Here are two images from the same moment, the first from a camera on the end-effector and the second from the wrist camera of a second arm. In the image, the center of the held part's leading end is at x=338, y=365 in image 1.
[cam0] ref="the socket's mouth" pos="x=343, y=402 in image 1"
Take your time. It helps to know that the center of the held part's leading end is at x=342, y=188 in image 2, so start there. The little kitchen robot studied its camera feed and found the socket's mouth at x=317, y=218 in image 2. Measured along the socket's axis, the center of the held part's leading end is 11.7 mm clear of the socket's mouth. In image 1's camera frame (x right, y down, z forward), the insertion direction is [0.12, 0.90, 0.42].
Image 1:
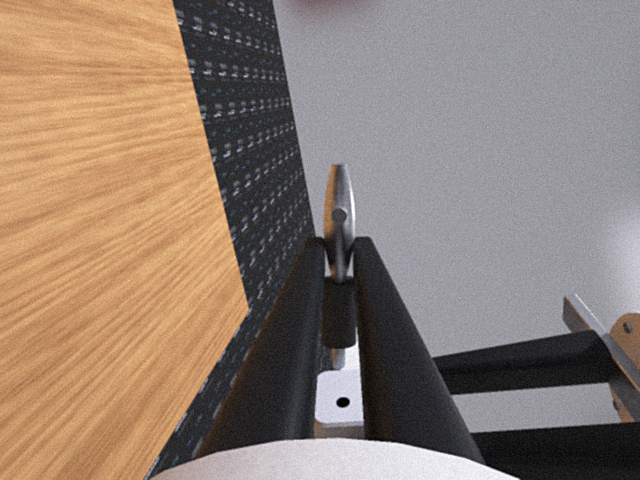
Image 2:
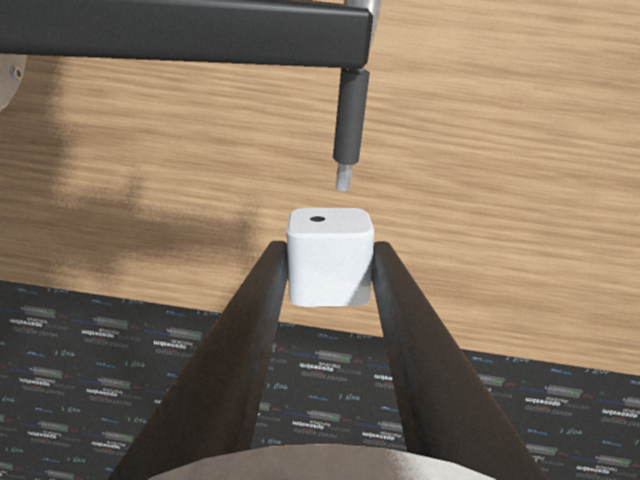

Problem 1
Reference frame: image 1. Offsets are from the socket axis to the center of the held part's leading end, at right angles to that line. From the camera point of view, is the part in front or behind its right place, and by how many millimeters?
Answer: Behind, 9.0 mm
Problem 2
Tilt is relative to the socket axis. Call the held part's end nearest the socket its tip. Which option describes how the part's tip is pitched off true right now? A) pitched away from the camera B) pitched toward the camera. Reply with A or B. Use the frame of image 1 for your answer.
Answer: B
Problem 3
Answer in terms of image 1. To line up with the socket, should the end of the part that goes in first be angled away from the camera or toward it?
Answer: away
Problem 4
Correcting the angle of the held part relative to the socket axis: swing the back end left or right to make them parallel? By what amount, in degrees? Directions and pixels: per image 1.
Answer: 6° left
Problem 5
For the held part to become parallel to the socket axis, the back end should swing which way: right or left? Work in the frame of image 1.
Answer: left
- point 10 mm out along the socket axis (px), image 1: x=340, y=384
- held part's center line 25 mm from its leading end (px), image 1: x=338, y=313
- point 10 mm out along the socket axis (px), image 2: x=317, y=193
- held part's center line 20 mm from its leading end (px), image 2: x=348, y=134
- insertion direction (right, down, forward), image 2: [0.00, 0.91, 0.41]
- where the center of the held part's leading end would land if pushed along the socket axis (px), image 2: x=341, y=218
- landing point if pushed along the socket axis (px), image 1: x=341, y=386
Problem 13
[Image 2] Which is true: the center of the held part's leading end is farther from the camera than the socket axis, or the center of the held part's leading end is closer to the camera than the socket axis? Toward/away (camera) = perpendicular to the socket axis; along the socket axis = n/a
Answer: farther
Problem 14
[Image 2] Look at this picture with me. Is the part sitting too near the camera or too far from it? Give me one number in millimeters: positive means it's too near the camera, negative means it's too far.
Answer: -0.8 mm
